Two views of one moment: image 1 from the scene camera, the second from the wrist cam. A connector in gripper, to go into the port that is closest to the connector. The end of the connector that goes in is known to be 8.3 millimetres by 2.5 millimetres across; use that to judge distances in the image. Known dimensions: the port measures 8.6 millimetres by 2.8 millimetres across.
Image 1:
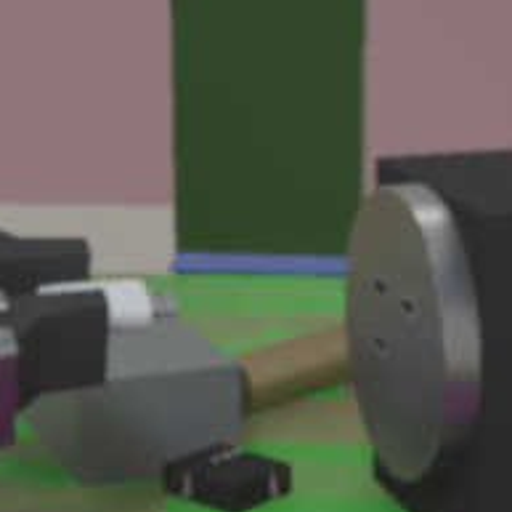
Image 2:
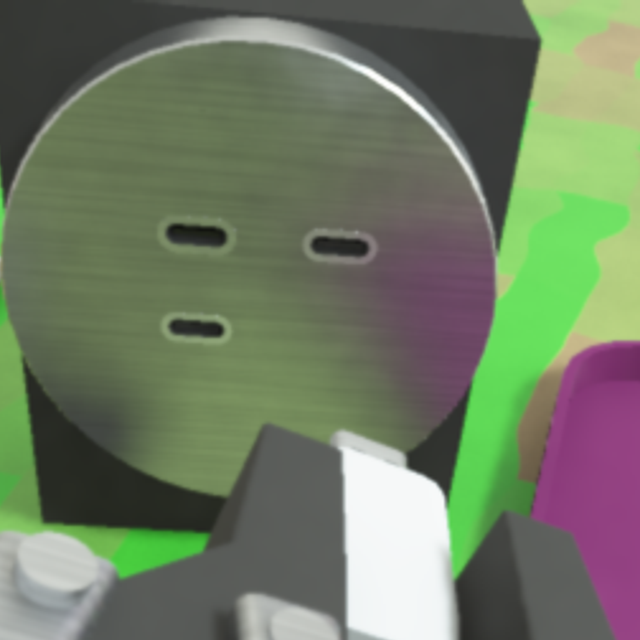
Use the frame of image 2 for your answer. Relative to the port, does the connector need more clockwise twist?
No.

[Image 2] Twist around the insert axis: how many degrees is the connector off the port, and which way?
19°, clockwise

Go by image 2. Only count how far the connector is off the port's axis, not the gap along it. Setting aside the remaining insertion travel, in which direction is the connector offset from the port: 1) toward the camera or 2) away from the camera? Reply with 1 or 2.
1

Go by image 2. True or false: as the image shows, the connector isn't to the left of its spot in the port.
True

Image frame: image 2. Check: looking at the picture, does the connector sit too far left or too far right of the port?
Too far right
